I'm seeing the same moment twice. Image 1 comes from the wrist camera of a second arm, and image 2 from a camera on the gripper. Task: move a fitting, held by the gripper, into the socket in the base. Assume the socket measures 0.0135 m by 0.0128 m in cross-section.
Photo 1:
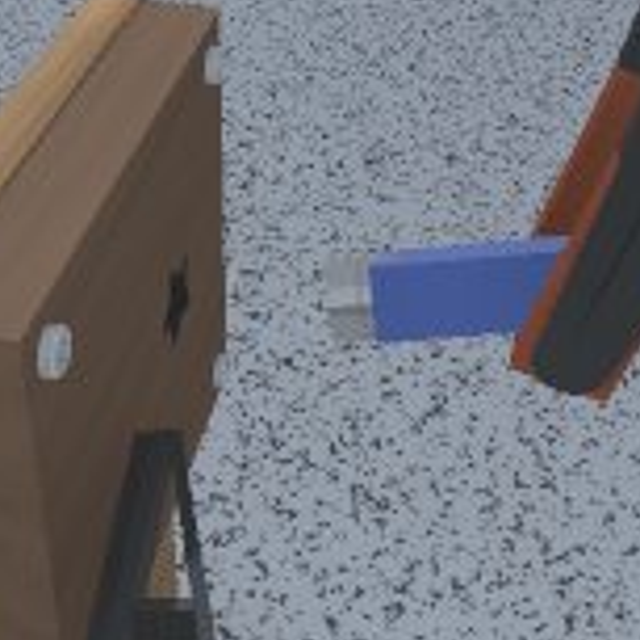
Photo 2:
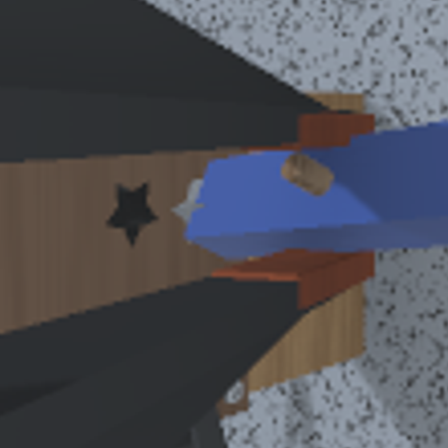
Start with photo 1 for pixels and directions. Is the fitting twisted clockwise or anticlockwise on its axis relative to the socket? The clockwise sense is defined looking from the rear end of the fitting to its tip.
Clockwise
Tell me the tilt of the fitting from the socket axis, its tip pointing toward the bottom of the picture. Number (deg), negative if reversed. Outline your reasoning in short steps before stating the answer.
Tip at (329, 299)
20 mm back along its center line: (485, 286)
If it were straight, that would be at (484, 321)
The difference has a component of 34.1 px toward the top of the picture
At about 7.91 px/mm, that's 34.1 / 7.91 = 4.3 mm
Its rear end leans asin(4.3 / 20) = 12° that way, so its tip points toward the bottom of the picture
Answer: 12
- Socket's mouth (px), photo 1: (177, 301)
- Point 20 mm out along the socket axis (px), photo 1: (327, 322)
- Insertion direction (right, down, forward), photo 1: [-0.99, -0.13, 0.09]
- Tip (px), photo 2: (197, 212)
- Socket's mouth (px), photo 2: (132, 211)
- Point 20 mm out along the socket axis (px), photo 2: (209, 217)
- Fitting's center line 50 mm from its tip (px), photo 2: (403, 188)
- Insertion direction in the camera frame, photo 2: [-0.82, 0.00, 0.57]
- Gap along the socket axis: 19.9 mm
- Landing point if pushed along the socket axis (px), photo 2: (120, 206)
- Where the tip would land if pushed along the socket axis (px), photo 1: (178, 278)
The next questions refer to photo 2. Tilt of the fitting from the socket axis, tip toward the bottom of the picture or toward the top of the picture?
Down
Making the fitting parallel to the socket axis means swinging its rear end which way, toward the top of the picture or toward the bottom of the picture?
Down
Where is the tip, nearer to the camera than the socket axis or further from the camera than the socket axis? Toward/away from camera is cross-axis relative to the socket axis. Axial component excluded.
Nearer
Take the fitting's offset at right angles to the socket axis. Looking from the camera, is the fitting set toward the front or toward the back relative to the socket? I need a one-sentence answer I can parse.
It is set toward the front.
